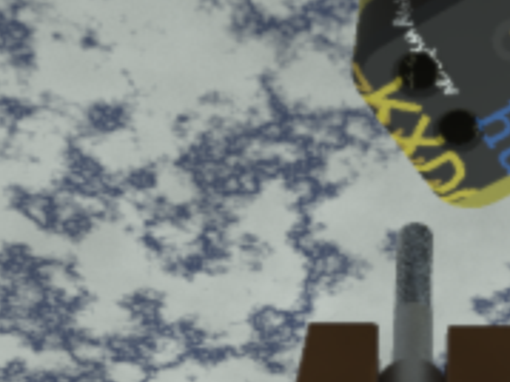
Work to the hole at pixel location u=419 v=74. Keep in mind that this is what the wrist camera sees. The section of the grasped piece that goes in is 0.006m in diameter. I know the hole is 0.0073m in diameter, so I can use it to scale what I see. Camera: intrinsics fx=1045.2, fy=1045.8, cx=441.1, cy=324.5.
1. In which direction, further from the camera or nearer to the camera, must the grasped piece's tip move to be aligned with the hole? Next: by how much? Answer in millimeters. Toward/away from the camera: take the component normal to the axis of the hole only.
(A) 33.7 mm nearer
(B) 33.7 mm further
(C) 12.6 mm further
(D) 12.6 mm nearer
D
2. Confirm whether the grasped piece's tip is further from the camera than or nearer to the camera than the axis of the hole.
further
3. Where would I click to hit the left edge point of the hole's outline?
(398, 73)
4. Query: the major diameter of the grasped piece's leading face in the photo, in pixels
36 px
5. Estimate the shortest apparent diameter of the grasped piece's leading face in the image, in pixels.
28 px
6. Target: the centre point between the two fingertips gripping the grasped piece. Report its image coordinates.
(412, 362)
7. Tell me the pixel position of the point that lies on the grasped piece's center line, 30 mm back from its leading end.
(412, 367)
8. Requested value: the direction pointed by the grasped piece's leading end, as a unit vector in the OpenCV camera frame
[0.00, -0.68, 0.74]
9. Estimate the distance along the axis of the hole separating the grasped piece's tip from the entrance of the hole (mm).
29.4 mm
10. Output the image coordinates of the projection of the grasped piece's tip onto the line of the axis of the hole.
(416, 170)
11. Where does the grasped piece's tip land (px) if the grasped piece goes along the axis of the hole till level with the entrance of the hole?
(418, 136)
